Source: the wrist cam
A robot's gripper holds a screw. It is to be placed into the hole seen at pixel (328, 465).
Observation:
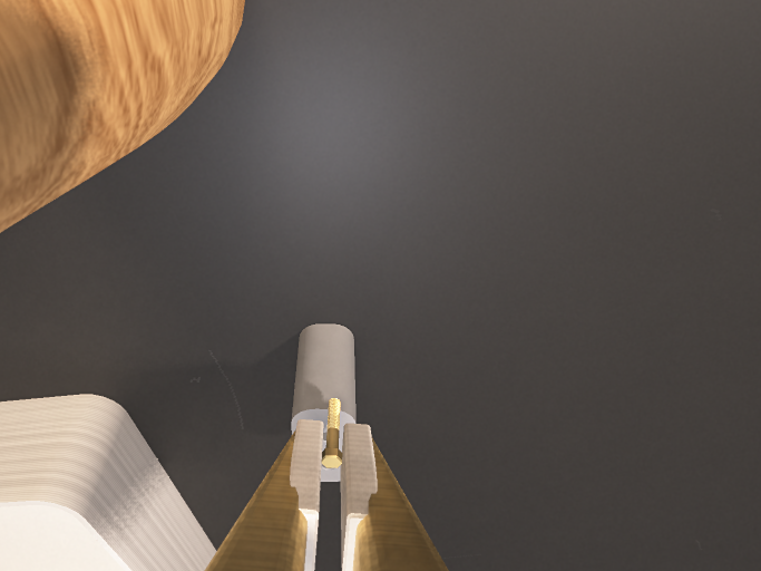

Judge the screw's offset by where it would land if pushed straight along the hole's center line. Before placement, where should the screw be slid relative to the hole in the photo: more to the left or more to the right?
It should be slid more to the left.
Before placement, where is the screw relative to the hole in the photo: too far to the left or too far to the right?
It's too far to the right.
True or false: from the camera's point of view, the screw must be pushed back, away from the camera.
True
